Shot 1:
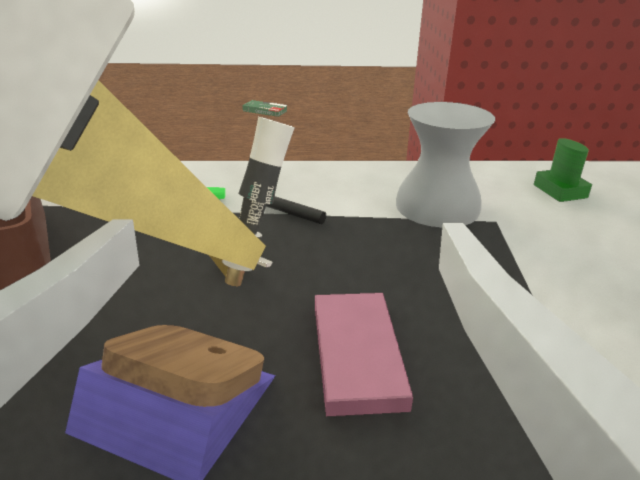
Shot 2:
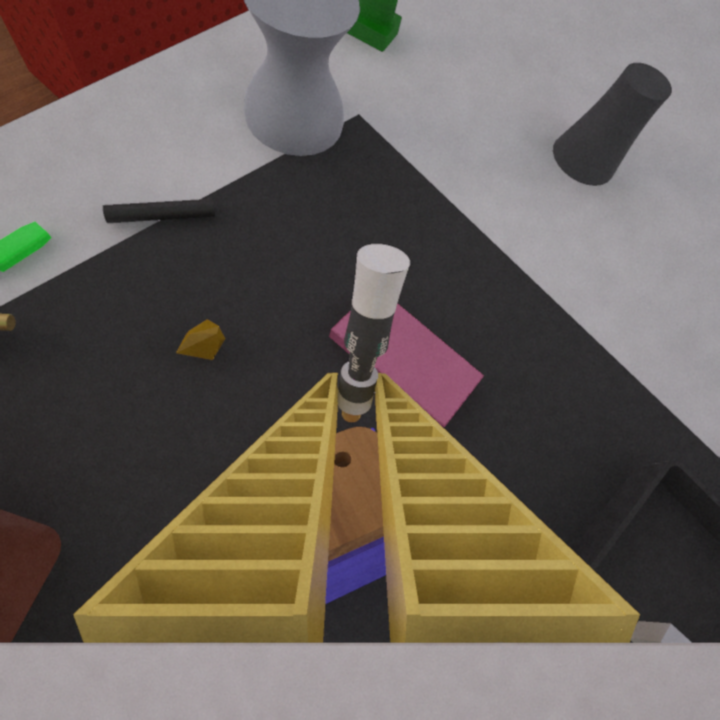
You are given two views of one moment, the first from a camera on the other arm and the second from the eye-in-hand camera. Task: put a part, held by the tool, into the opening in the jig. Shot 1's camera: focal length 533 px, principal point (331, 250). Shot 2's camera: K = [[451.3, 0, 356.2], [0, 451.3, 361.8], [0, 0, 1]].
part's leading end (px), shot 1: (232, 283)
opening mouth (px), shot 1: (217, 350)
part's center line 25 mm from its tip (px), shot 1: (248, 224)
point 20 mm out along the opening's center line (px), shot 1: (225, 303)
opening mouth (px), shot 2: (342, 459)
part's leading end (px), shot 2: (351, 415)
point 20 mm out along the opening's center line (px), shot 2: (341, 429)
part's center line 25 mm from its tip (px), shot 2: (361, 366)
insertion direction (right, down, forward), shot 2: [0.00, 0.71, 0.71]
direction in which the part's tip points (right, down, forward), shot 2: [-0.14, 0.71, 0.69]
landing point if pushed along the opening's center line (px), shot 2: (351, 460)
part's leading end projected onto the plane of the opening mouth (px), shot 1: (220, 353)
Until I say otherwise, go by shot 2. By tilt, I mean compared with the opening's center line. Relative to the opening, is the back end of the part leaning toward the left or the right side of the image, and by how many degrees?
Toward the right side, 8 degrees
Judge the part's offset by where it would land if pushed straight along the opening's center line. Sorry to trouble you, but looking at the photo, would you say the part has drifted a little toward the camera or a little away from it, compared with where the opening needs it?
toward
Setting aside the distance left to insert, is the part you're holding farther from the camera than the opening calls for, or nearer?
Nearer
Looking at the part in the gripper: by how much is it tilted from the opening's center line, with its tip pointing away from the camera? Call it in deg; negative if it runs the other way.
0
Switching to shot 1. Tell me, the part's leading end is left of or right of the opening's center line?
right
